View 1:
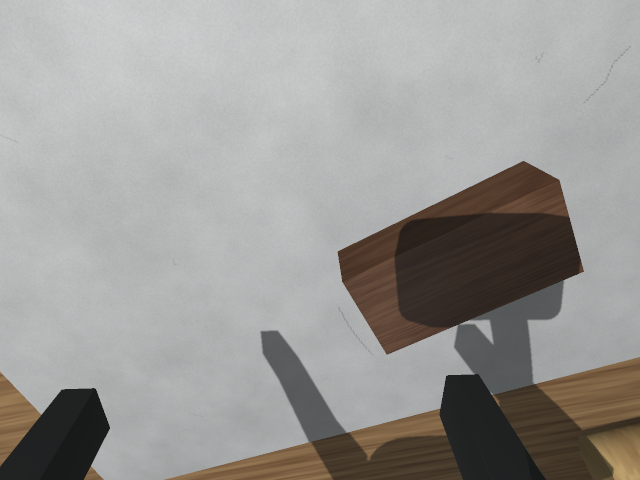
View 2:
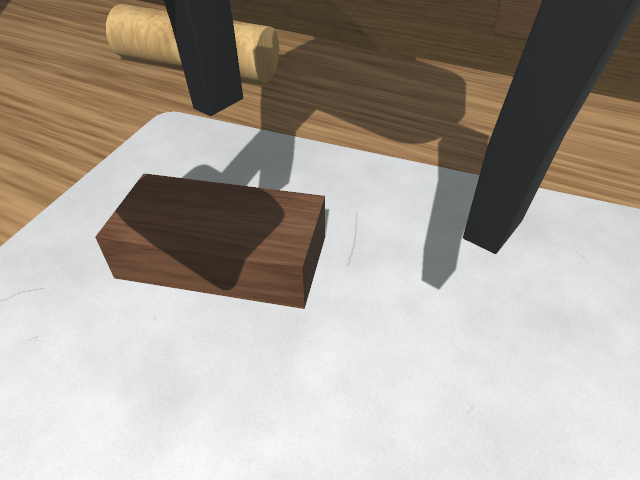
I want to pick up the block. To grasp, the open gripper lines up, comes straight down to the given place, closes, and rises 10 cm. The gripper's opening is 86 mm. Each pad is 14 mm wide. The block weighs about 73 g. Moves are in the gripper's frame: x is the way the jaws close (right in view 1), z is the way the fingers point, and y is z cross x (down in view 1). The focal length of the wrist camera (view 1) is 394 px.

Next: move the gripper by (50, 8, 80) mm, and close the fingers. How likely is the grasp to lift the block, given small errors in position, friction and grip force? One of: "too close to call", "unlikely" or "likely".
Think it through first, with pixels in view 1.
Open fingertips: (303, 268) and (493, 263)
Their height above the table: 18 mm
Way in: a finger hits the block at (525, 259).
Answer: unlikely
